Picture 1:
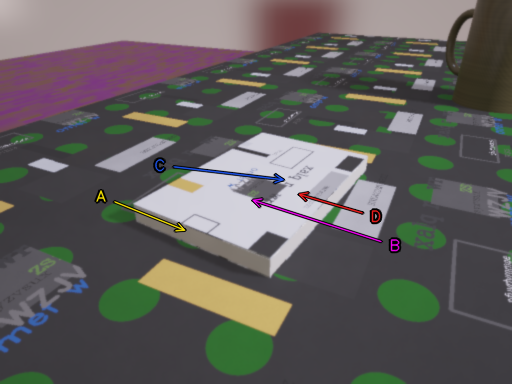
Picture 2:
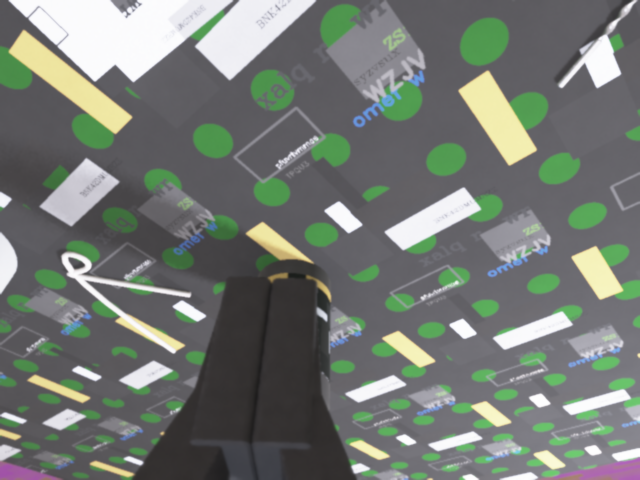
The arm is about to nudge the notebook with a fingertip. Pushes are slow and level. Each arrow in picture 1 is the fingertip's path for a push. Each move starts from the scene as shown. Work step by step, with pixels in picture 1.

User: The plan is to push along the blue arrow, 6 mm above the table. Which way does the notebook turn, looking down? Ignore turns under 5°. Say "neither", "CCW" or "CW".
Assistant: Center of mass: (265, 185)
Path: (173, 166) to (282, 179)
Looking along the push, its line passes 11 mm left of the center of mass.
Pushing on the left turns it clockwise.
Answer: CW

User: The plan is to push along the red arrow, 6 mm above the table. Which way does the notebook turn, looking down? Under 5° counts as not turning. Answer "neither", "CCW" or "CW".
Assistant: Center of mass: (265, 185)
Path: (362, 212) to (299, 194)
The line of the push goes through the center of mass.
That leaves almost no lever to turn it.
Answer: neither
